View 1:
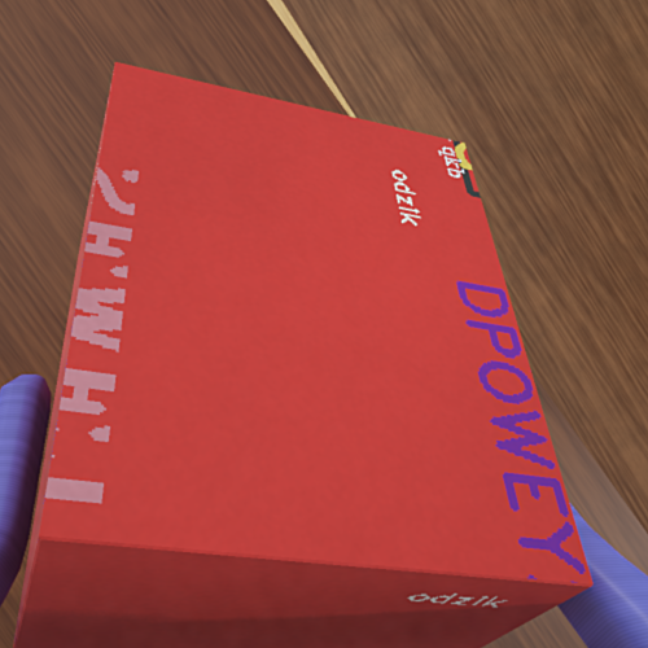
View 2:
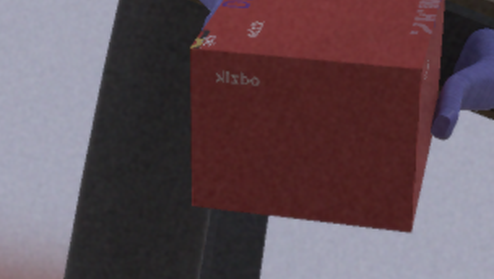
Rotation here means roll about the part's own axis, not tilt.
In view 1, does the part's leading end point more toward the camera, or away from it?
away

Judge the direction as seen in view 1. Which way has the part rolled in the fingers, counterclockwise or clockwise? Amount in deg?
clockwise, 18.1°
